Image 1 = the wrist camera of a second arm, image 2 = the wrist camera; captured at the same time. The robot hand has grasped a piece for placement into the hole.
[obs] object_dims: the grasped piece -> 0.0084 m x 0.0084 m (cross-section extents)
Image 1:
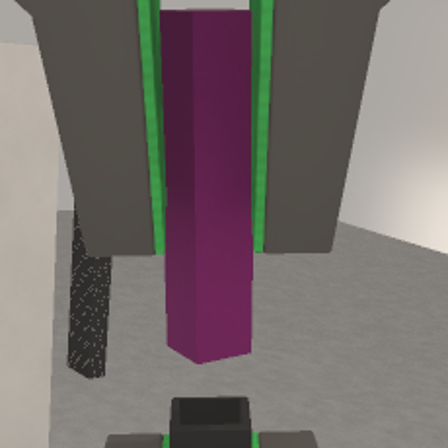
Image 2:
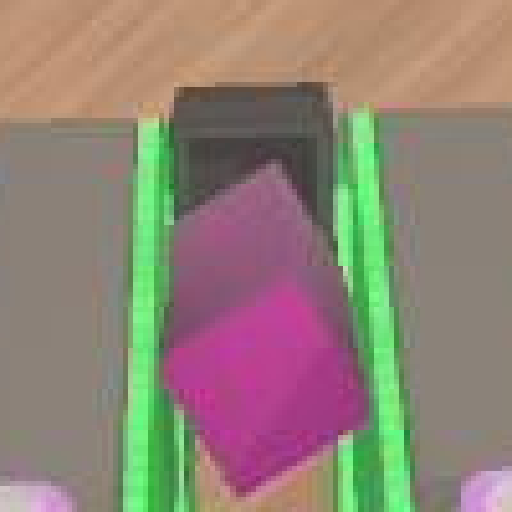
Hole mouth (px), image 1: (210,411)
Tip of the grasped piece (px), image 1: (208,349)
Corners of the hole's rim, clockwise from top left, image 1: (179,399), (240,398), (242,423), (178,424)
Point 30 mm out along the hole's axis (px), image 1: (206,192)
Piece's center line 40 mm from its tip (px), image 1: (206,15)
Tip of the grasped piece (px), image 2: (254,247)
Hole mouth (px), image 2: (254,201)
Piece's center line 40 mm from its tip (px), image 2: (265,386)
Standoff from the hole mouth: 0.98 cm
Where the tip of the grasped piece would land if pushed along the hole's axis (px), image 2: (254,223)
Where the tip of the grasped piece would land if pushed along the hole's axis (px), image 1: (210,415)
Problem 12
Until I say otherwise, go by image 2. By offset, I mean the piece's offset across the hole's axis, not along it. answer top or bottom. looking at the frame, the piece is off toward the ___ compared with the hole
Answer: bottom
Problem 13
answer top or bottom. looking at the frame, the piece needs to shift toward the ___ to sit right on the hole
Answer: top
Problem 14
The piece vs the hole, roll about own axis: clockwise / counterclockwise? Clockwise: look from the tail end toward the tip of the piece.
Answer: Counterclockwise
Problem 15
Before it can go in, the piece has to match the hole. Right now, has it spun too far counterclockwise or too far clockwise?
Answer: counterclockwise
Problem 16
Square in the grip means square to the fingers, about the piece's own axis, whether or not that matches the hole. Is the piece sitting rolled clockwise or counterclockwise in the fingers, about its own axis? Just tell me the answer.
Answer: Counterclockwise
